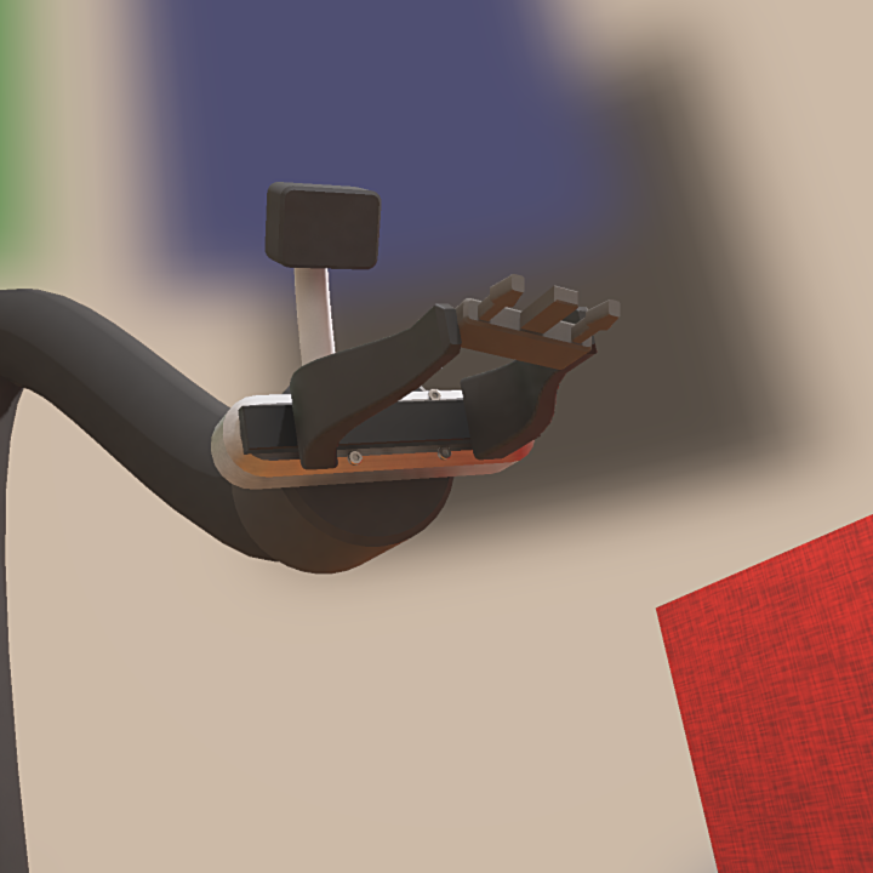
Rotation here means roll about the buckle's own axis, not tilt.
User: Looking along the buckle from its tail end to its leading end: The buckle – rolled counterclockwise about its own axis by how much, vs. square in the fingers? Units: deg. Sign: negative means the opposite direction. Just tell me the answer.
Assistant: 13

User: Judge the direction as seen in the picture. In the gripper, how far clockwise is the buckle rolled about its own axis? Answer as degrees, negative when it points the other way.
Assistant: 13
